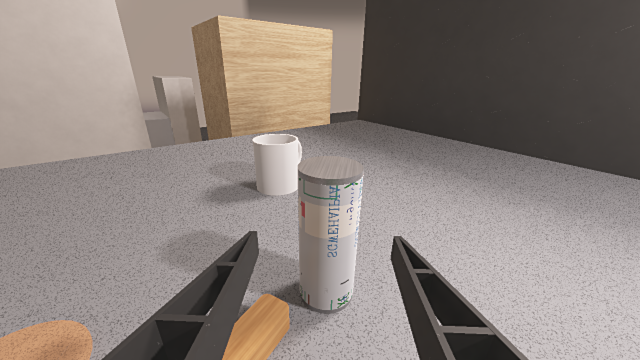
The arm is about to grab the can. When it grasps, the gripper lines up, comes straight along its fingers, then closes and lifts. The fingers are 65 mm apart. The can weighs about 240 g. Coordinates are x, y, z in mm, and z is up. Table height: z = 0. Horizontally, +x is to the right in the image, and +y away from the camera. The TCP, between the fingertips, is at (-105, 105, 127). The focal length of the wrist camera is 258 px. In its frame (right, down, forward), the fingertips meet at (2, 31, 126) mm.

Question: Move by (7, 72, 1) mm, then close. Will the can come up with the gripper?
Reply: No.

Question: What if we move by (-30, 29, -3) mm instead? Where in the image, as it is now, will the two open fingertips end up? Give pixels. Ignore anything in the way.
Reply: (218, 215) and (327, 219)

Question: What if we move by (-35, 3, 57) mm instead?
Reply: (163, 122) and (321, 125)

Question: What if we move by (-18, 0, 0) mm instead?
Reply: (221, 241) and (354, 246)

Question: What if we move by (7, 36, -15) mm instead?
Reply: (282, 227) and (385, 230)
